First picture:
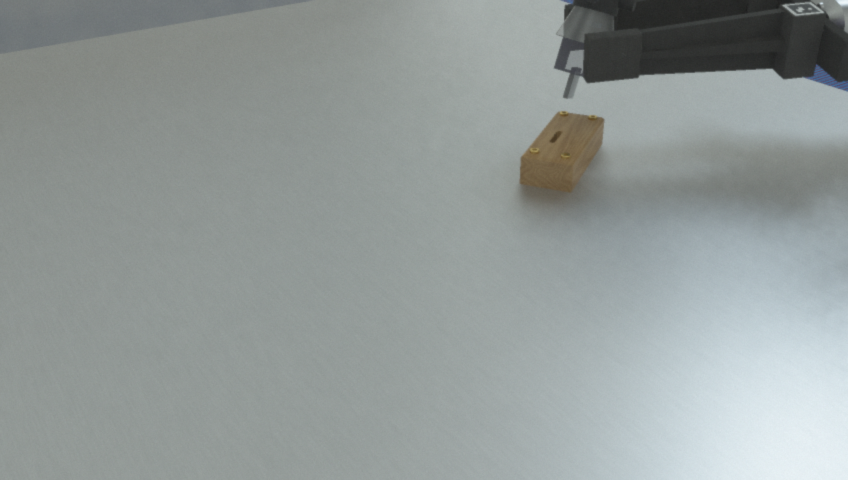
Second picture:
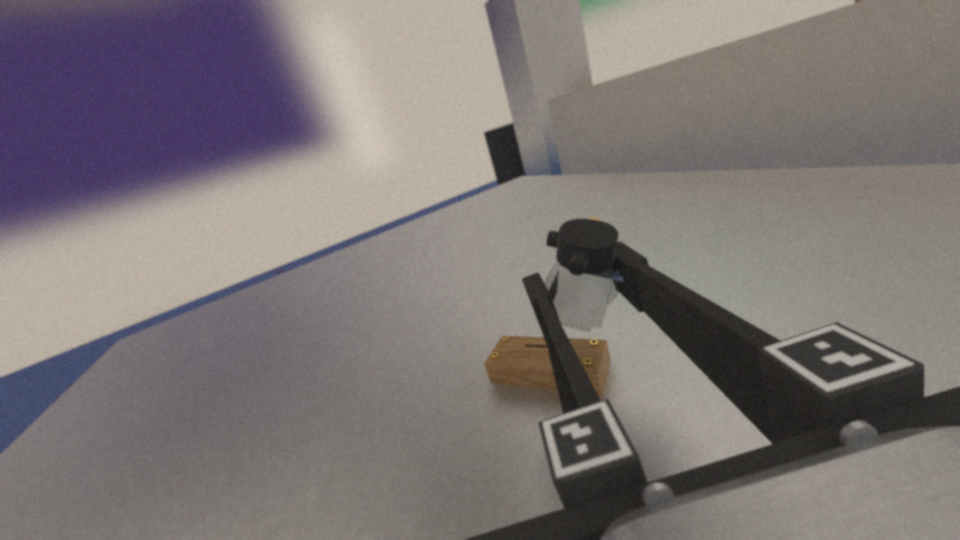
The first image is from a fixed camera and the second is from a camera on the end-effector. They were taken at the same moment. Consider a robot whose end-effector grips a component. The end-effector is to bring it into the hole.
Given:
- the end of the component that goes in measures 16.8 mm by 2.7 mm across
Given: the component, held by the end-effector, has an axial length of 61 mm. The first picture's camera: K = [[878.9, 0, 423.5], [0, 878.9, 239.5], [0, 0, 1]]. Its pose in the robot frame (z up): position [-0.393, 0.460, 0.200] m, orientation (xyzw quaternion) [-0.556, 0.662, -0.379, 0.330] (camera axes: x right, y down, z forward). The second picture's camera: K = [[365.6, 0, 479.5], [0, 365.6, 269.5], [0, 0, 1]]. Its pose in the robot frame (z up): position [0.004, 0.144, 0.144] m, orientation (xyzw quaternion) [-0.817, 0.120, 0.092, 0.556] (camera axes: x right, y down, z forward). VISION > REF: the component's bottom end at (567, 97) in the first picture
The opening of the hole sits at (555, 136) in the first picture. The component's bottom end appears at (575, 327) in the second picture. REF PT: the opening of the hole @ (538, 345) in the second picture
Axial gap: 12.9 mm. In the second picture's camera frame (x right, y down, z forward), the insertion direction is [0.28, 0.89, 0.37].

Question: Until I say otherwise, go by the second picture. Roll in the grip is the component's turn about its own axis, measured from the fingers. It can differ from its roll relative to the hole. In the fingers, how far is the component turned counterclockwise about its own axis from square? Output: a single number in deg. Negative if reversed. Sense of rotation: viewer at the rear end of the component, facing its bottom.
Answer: -34

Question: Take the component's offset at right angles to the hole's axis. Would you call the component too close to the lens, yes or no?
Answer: Yes

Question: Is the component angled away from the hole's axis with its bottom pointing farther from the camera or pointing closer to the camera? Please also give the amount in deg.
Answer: farther, 16°

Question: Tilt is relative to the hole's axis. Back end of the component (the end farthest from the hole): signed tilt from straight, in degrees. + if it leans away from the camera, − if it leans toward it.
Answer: -16°

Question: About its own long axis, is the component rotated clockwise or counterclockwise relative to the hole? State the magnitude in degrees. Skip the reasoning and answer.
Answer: clockwise, 1°

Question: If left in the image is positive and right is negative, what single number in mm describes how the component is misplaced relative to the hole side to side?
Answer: -22 mm

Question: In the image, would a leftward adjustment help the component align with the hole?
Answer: Yes

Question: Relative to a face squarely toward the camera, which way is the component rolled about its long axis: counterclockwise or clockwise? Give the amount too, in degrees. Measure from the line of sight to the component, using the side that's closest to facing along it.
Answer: clockwise, 8°
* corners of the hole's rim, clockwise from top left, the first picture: (557, 130), (562, 131), (554, 142), (548, 142)
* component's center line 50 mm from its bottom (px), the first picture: (595, 5)
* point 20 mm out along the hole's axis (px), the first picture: (558, 100)
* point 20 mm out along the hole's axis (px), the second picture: (530, 317)
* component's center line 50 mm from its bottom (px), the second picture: (585, 252)
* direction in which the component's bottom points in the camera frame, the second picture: [0.07, 0.78, 0.62]
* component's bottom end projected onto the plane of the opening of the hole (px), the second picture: (579, 346)
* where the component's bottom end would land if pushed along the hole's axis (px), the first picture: (566, 120)

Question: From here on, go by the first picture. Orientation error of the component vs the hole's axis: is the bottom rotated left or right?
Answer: left

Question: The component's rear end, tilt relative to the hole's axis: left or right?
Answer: right
